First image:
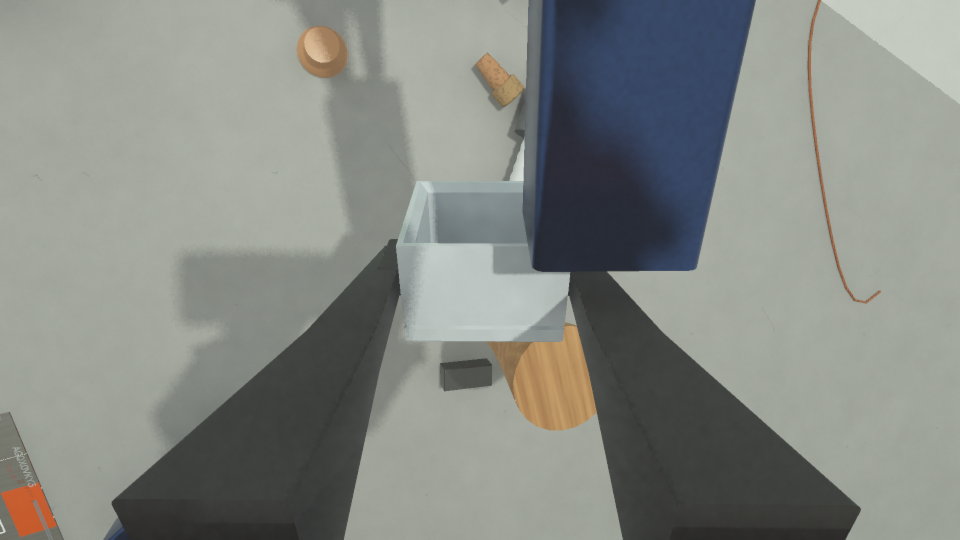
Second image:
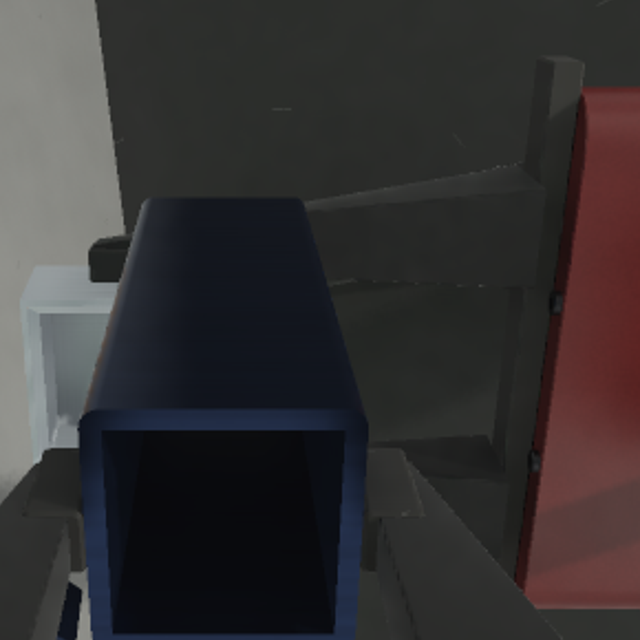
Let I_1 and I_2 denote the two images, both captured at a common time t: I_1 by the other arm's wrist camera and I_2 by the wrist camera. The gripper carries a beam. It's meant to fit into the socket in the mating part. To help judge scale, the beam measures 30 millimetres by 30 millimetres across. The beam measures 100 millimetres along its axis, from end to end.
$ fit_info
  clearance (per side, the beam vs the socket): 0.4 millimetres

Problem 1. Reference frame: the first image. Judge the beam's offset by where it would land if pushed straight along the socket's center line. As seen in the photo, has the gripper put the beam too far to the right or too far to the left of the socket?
It has put it too far to the right.
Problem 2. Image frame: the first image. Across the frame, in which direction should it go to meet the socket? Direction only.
left
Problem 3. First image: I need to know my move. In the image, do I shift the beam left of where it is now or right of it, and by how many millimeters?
Left of it, 25.8 mm
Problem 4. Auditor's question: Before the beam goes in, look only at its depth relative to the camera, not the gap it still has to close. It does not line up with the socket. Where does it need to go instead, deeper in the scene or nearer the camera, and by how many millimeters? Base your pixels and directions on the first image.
Deeper in the scene, 17.5 mm
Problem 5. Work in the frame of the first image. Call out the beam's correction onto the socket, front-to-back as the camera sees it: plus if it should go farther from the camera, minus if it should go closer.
+17.5 mm
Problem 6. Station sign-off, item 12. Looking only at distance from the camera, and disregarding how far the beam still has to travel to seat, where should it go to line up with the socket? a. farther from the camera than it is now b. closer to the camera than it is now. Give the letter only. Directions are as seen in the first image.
a
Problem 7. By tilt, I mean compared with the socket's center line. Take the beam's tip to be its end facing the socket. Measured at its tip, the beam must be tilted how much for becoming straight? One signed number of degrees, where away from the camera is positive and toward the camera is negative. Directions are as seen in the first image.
+2°
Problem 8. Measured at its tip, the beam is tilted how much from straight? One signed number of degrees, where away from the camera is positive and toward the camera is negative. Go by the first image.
-2°
